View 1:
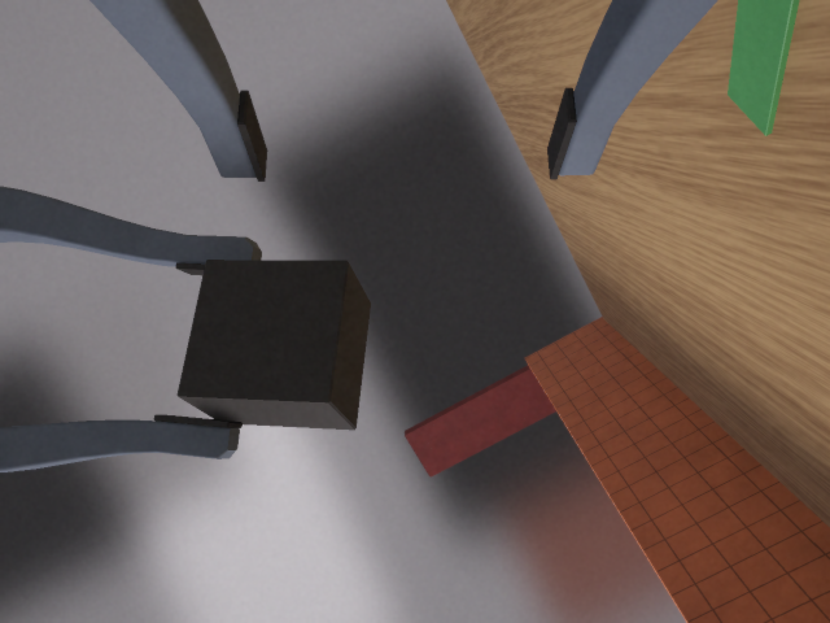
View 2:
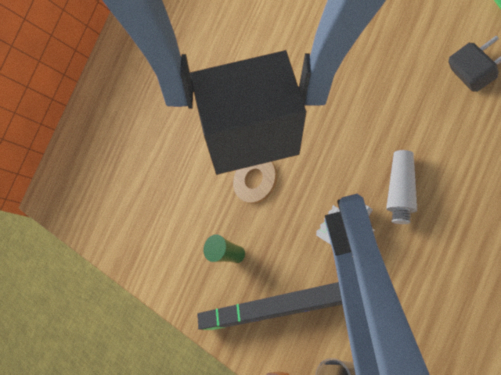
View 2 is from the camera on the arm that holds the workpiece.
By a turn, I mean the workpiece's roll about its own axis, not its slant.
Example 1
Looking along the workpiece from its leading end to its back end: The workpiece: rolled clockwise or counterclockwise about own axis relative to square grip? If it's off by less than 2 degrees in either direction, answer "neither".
clockwise
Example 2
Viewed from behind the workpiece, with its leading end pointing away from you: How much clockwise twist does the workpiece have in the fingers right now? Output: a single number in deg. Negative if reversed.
-13
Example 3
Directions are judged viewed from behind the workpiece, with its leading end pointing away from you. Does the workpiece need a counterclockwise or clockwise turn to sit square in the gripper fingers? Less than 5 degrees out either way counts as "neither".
clockwise
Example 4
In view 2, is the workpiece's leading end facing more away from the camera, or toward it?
away
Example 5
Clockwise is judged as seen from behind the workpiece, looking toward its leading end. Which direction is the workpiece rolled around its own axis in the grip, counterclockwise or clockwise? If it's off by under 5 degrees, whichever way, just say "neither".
counterclockwise
